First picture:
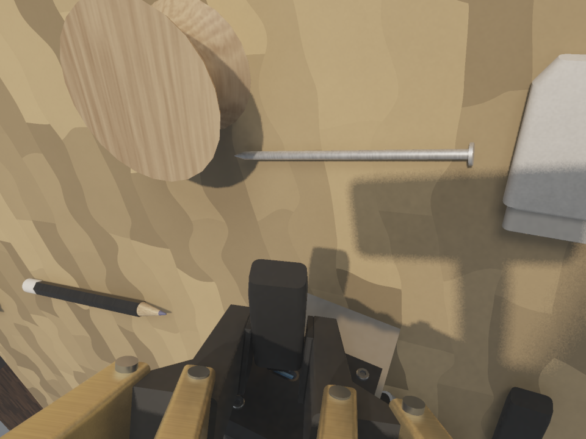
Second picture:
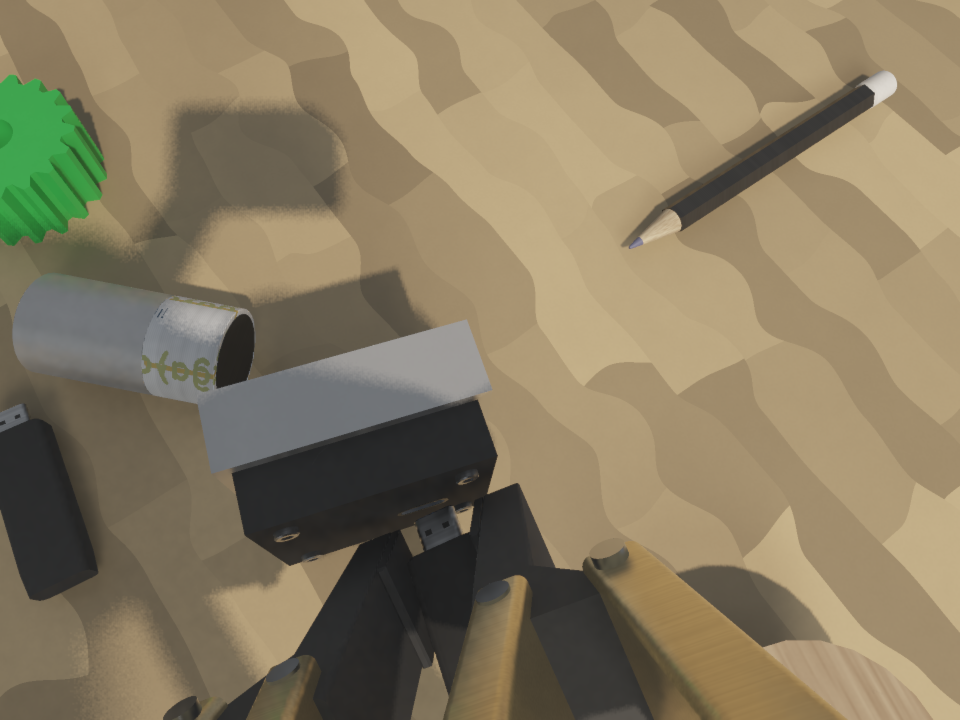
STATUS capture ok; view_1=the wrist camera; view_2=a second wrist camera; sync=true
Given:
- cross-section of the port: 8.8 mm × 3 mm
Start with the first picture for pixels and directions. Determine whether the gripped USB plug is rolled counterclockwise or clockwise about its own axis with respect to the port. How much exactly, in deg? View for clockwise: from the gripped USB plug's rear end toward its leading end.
18 deg counterclockwise
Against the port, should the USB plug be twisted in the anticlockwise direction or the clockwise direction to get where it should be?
clockwise
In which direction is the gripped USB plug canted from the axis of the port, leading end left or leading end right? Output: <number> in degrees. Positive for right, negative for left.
3
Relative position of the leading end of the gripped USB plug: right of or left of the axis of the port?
Left
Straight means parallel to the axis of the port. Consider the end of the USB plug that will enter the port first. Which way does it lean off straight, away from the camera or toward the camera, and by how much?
Away from the camera, 6°
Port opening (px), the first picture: (283, 371)
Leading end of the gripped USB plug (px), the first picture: (278, 367)
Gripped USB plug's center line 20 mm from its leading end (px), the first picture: (278, 335)
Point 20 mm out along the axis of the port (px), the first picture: (288, 334)
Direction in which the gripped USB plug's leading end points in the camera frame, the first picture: [-0.02, 0.71, 0.70]
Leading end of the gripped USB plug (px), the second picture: (433, 513)
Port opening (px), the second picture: (422, 507)
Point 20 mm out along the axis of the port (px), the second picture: (454, 610)
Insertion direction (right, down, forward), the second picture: [-0.32, -0.88, 0.36]
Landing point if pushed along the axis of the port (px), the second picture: (430, 503)
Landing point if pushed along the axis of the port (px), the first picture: (278, 371)
